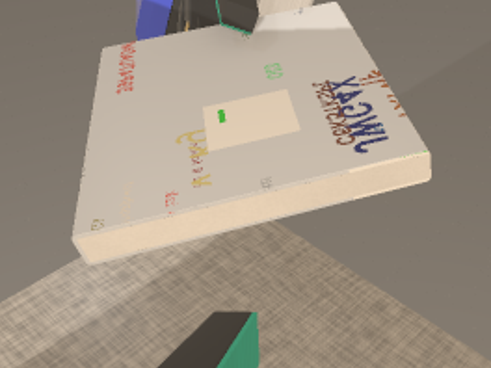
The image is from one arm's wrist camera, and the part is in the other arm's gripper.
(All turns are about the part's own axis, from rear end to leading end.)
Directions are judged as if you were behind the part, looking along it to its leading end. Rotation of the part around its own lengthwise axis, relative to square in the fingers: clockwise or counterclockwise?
clockwise
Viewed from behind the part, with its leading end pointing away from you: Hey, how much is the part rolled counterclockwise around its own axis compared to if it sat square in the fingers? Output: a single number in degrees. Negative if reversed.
-31
